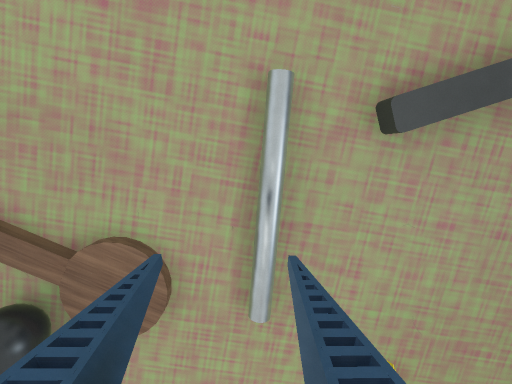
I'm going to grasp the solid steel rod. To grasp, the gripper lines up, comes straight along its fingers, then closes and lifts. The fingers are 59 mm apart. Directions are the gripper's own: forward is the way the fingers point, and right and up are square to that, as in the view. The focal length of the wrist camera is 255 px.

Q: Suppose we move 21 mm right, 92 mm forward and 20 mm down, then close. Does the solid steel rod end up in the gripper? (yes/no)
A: yes
